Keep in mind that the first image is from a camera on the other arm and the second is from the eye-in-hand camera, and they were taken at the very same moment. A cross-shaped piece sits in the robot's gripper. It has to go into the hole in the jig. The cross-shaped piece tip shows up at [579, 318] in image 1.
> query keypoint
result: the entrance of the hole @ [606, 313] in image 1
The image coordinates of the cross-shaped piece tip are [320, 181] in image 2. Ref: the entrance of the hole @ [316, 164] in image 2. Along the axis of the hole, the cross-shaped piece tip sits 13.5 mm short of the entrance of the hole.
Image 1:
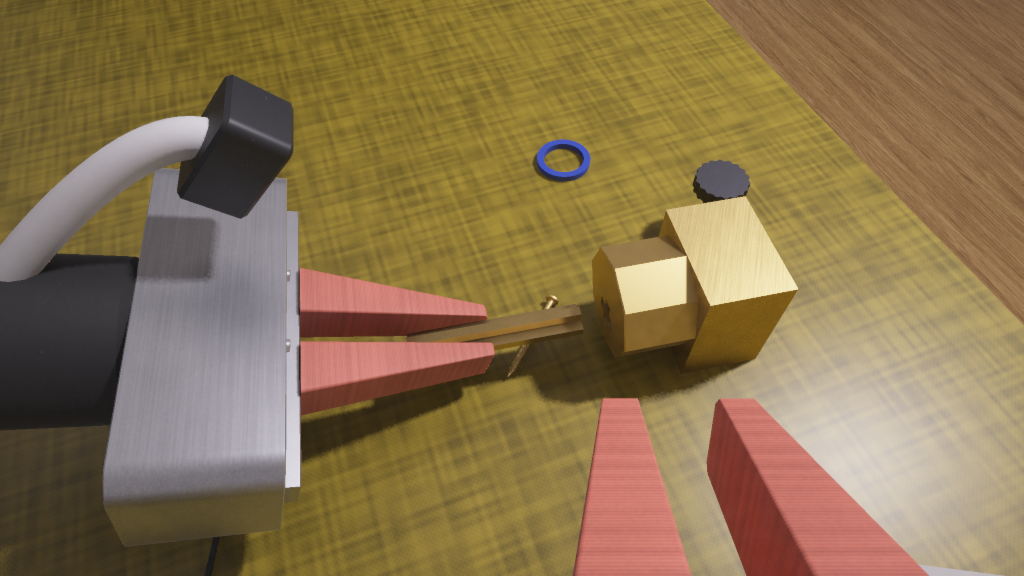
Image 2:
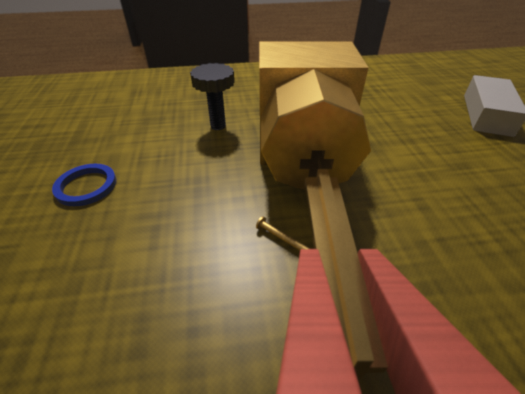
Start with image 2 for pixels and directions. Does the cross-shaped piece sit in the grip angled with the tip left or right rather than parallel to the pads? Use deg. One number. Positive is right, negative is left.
0
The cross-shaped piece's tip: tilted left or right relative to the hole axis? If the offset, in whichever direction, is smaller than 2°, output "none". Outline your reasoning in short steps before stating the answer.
Tip at [320, 181]
50 mm back along its center line: [339, 272]
If it were straight, that would be at [340, 272]
The difference has a component of 0.8 px left
At about 2.85 px/mm, that's 0.8 / 2.85 = 0.3 mm
Its tail end leans asin(0.3 / 50) = 0° that way
Answer: none
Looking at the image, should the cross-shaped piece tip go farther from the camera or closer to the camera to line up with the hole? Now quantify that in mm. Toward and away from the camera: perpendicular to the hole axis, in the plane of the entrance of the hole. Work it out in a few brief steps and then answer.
Image 2: tip at [320, 181], hole at [316, 164]
Image 1: tip at [579, 318], hole at [606, 313]
Let g be the gap along the axis, d the offset away from image 2's camera, and s the offset to the right in image 2
s ≈ 0.2 mm
In image 2 it looks 8.4 mm out along the axis: 0.63 g + 0.78 d = 8.4
In image 1 it looks 13.1 mm out along the axis: 0.97 g + 0.16 d - 0.17 s = 13.1
Solving: g = 13.6 mm, d = -0.2 mm
Answer: 0.2 mm farther
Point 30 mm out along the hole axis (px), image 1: [545, 324]
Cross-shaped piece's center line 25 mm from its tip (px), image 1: [528, 328]
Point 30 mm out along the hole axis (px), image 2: [325, 206]
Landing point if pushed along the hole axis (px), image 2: [316, 163]
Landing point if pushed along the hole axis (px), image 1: [606, 313]
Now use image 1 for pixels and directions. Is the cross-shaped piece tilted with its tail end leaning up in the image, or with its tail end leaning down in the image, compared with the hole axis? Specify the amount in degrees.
0°
